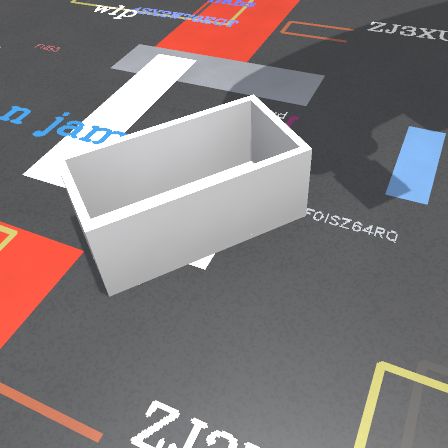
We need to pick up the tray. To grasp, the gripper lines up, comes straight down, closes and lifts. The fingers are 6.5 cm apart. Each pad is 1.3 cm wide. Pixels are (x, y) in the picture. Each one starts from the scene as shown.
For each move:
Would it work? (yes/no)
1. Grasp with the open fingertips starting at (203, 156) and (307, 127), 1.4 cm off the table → no
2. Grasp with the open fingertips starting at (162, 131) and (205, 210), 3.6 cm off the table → yes
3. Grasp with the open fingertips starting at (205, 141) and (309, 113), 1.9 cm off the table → no
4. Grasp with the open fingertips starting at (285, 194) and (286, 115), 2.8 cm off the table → no
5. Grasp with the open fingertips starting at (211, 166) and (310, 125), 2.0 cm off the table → yes
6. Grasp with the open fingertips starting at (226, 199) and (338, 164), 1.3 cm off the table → yes
